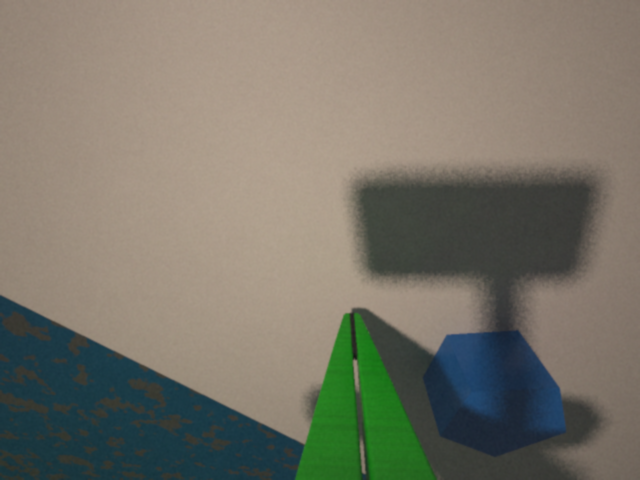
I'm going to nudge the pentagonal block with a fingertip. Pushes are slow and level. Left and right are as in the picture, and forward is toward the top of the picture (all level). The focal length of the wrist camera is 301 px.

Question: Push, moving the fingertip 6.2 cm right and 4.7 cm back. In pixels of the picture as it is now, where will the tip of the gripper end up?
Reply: (473, 390)

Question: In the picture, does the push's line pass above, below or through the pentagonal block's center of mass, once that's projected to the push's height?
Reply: Below it

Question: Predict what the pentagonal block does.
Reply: It slides, and turns counterclockwise by about 20° (seen from above).
